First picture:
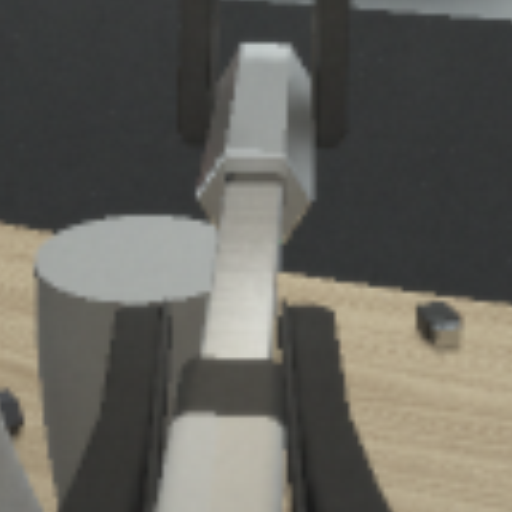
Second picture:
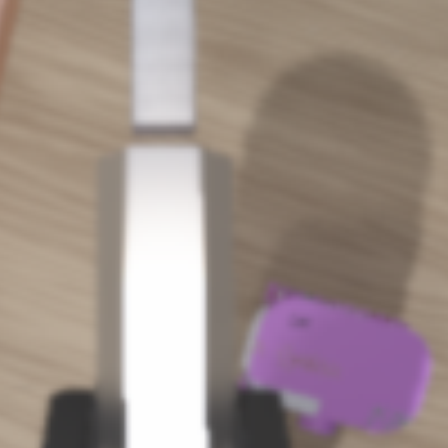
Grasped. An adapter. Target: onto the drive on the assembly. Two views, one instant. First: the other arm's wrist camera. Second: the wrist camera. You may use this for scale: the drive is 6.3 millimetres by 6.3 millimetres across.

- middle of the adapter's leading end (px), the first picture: (254, 199)
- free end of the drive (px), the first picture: (253, 209)
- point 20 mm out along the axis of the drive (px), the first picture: (260, 140)
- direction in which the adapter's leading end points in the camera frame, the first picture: [-0.06, 0.26, -0.96]
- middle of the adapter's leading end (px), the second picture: (164, 156)
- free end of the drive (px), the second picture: (163, 130)
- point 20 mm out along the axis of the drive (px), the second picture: (165, 331)
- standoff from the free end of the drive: 3 mm
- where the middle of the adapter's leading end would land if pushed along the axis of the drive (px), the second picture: (163, 130)
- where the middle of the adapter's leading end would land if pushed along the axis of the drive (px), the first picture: (253, 209)
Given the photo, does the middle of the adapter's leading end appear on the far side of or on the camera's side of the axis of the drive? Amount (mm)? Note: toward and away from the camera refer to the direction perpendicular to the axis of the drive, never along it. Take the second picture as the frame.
0 mm
